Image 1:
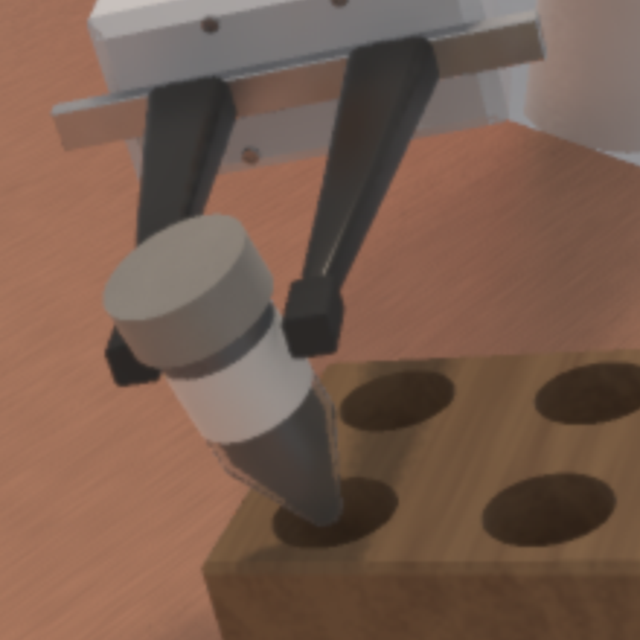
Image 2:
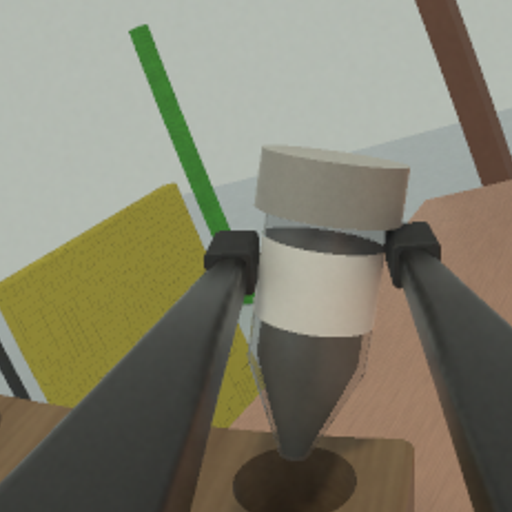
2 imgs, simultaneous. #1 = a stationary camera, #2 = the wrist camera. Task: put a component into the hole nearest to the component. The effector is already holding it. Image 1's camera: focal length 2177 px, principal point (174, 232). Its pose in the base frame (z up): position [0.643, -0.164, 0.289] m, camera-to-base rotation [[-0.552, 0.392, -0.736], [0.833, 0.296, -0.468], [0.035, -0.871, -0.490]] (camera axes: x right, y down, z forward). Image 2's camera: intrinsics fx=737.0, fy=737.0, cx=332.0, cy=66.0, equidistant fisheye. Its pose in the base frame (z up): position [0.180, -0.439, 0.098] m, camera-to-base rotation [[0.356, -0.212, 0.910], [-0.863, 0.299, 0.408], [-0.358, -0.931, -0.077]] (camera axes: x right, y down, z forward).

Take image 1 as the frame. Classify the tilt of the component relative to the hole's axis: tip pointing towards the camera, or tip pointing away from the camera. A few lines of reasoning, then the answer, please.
If it were straight, the component would be seen about 60° from end-on
It's seen about 54° from end-on
Its tail end leans 60 - 54 = 6° towards the camera, so its tip points away from the camera
=> Away
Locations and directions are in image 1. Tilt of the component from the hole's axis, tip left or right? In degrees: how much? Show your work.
Tip at (327, 515)
50 mm back along its center line: (223, 347)
If it were straight, that would be at (273, 313)
The difference has a component of 56.9 px left
At about 4.81 px/mm, that's 56.9 / 4.81 = 11.8 mm
Its tail end leans asin(11.8 / 50) = 14° that way, so its tip points right
=> Right, 14°
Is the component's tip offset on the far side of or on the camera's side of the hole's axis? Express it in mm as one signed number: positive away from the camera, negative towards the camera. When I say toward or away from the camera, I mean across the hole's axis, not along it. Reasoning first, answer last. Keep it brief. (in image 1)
Image 1: tip at (327, 515), hole at (334, 512)
Image 2: tip at (293, 454), hole at (294, 481)
Let g be the gap along the axis, d the offset away from image 1's camera, and s the offset to the right in image 1
s ≈ -1.7 mm
In image 1 it looks -0.3 mm out along the axis: 0.87 g + 0.5 d = -0.3
In image 2 it looks 6.7 mm out along the axis: 0.77 g - 0.63 d - 0.11 s = 6.7
Solving: g = 3.3 mm, d = -6.3 mm
=> -6.3
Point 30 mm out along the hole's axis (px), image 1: (303, 394)
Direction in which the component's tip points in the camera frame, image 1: [0.46, 0.76, 0.46]
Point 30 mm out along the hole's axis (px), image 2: (282, 376)
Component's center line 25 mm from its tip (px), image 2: (307, 360)
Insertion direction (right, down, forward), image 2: [0.06, 0.99, 0.14]
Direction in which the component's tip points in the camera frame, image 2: [-0.14, 0.99, -0.04]
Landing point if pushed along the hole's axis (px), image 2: (294, 464)
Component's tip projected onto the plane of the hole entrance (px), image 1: (331, 528)
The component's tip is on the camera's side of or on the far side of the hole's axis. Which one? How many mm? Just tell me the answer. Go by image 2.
Far side, 6.5 mm
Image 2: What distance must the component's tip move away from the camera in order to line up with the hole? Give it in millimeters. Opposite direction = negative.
-6.5
